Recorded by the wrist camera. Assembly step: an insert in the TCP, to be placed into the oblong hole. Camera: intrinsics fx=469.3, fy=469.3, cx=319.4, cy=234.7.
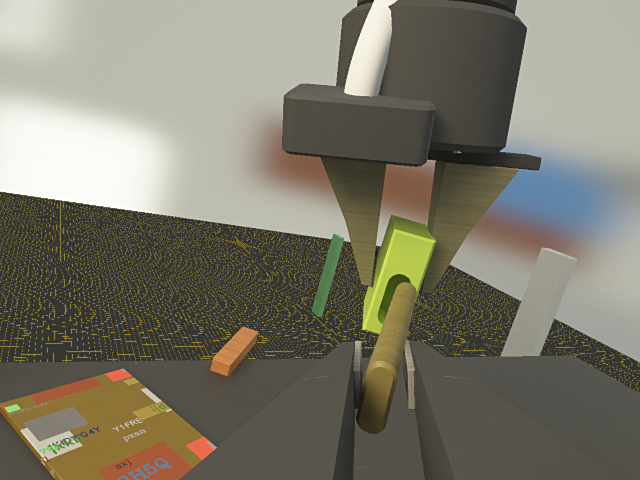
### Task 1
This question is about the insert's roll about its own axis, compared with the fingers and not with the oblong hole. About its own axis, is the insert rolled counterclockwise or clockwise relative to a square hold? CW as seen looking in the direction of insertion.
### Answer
Clockwise

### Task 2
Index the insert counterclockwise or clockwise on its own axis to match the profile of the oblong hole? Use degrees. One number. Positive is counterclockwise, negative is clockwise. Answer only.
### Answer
-5

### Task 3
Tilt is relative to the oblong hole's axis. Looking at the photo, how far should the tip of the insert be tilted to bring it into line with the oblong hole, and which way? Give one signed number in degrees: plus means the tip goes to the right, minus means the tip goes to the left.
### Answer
-9°

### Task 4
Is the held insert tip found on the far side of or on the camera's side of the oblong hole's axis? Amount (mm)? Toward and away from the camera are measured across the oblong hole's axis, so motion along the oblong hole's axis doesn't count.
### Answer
0.6 mm to the camera's side

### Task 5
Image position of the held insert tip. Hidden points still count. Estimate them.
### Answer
[402, 307]

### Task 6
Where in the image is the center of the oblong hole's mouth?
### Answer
[394, 300]

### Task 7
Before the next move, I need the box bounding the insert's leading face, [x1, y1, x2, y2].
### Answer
[391, 284, 413, 330]

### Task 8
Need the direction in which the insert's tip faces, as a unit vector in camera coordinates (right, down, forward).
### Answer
[0.27, -0.22, 0.94]

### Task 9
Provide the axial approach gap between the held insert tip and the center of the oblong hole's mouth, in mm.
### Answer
11.6

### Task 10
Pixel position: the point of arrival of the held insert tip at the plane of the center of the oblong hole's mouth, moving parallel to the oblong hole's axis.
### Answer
[400, 298]

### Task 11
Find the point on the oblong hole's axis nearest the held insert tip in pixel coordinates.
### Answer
[395, 309]
